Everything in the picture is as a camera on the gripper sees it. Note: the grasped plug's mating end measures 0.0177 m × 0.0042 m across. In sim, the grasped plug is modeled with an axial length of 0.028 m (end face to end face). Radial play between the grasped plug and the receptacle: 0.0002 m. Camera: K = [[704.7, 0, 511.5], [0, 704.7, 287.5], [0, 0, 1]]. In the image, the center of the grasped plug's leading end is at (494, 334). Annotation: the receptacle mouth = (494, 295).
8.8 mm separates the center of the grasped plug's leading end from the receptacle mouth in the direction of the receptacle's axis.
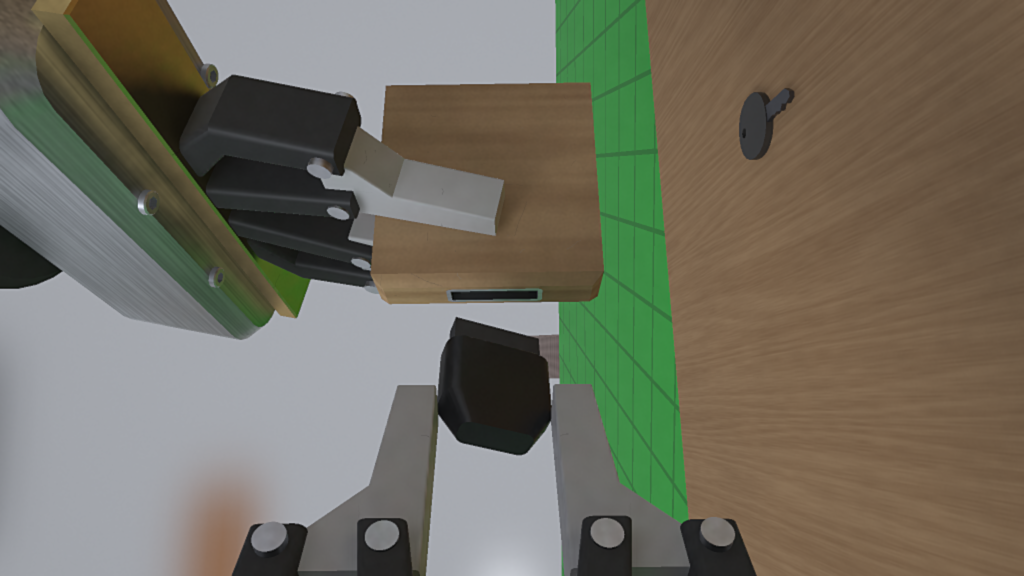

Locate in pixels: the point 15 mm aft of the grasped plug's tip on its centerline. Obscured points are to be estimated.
(494, 387)
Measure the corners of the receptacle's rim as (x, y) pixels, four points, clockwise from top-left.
(450, 291), (538, 290), (537, 298), (452, 300)
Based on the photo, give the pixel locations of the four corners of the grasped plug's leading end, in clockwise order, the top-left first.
(455, 315), (538, 337), (531, 352), (449, 331)
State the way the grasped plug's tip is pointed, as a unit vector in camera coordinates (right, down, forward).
[-0.02, -0.60, 0.80]
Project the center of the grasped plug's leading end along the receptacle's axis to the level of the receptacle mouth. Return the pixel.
(494, 295)
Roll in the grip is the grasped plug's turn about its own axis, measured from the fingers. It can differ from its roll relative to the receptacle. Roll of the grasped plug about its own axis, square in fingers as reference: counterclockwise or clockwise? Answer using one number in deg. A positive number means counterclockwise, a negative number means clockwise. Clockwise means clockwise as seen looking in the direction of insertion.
-19
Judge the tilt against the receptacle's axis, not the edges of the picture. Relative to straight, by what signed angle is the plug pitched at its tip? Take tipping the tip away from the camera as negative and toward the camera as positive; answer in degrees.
-28°
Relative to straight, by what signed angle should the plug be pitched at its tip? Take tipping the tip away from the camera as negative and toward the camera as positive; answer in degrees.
+28°
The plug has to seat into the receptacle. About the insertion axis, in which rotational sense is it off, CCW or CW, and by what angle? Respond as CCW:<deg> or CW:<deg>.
CW:21
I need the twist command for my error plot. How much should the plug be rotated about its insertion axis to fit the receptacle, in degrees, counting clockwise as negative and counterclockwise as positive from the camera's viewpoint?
21°
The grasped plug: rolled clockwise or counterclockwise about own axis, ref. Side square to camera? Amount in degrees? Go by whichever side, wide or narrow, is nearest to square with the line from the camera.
19° clockwise
